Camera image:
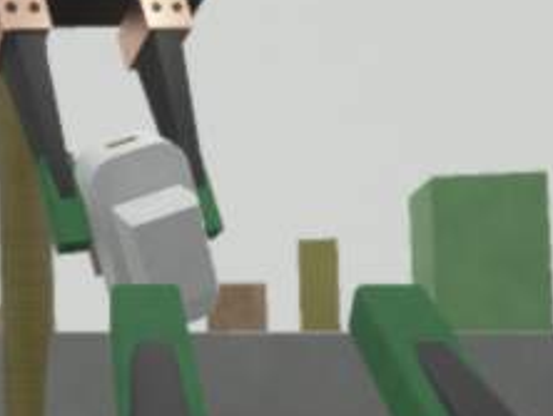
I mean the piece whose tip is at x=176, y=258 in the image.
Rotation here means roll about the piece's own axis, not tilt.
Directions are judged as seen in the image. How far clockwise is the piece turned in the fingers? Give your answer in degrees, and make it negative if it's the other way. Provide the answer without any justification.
-16
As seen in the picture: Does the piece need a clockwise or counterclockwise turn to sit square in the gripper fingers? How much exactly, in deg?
16° clockwise
